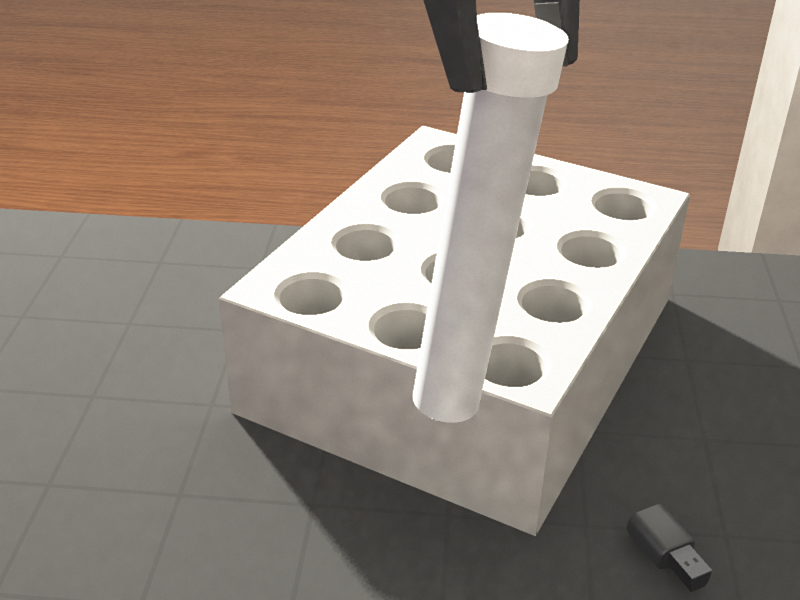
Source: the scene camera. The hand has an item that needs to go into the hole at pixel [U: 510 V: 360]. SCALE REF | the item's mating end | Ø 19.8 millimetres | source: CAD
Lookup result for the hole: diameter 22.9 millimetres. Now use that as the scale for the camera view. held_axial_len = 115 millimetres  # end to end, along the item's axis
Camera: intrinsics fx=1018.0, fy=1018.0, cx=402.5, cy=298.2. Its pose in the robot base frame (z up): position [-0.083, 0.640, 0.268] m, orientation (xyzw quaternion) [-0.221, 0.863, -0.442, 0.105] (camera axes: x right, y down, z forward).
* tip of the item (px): (445, 402)
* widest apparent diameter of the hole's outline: 70 px
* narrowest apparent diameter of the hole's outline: 44 px
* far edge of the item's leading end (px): (447, 384)
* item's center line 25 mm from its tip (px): (458, 335)
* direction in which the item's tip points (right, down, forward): [-0.12, 0.82, 0.56]
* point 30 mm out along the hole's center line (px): (518, 286)
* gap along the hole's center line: 10.1 mm
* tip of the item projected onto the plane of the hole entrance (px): (444, 427)
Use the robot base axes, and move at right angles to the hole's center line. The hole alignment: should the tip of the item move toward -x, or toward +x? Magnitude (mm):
5.0 mm -x
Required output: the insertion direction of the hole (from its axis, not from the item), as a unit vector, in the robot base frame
[0.00, 0.00, -1.00]
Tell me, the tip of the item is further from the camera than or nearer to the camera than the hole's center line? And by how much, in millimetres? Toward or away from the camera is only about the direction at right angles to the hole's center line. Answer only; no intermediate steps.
34.7 mm nearer
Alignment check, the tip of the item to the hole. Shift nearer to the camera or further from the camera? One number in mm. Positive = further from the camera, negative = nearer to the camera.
34.7
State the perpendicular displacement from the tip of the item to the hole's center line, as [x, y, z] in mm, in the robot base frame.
[-5.0, -39.4, 0.0]
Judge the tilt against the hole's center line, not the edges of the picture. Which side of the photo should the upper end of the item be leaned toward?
The left.
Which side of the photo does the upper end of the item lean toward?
The right.
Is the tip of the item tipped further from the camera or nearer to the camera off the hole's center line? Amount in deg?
2 degrees nearer
